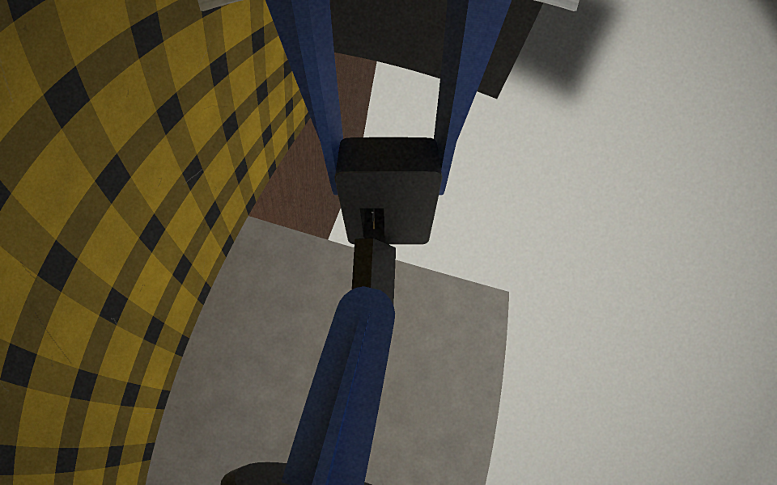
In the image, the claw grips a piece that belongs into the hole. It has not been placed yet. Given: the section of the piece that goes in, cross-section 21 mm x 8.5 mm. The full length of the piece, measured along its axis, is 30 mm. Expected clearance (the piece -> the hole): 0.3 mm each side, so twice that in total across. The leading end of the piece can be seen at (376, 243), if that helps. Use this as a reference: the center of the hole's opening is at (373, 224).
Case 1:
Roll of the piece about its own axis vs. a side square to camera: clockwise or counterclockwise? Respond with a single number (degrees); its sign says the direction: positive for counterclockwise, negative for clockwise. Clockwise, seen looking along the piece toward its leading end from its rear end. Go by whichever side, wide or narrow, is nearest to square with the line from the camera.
29

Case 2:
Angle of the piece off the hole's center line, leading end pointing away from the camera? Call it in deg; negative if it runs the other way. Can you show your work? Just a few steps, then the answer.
If it were straight, the piece would be seen about 60° from end-on
It's seen about 79° from end-on
Its rear end leans 79 - 60 = 19° farther from the camera, so its leading end points closer to the camera
=> -19

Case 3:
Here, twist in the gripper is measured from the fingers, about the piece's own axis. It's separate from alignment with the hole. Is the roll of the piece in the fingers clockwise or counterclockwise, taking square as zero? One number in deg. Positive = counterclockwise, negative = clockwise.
26

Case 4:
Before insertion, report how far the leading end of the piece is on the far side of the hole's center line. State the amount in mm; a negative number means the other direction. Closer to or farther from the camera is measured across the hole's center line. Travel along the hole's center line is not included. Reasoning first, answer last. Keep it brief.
Leading end at (376, 243), hole at (373, 224)
Gap along the axis ≈ 3.6 mm
Pushed straight in, it lands at (376, 236)
Its miss has a component of 11.7 px farther from the camera
Scale that way ≈ 1.29 px/mm
Offset = 11.7 / 1.29 = 9.1 mm
=> 9.1

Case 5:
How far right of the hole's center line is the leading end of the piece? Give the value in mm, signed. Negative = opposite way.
1.6

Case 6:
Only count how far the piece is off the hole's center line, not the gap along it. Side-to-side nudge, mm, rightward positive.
-1.6 mm

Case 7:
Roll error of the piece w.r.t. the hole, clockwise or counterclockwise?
Counterclockwise

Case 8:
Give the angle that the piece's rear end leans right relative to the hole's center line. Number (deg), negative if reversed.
-1

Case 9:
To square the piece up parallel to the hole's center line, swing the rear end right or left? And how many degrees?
Right, 1 degree
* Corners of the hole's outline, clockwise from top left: (359, 208), (384, 208), (384, 238), (363, 238)
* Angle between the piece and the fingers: 18 degrees
